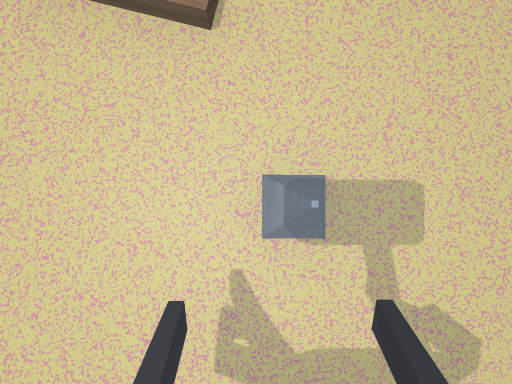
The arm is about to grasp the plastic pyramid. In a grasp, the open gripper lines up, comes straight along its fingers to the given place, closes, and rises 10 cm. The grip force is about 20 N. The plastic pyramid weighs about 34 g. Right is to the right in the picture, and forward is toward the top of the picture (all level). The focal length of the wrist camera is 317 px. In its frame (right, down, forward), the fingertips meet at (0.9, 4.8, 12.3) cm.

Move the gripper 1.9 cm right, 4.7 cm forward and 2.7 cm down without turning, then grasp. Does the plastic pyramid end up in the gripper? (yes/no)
yes
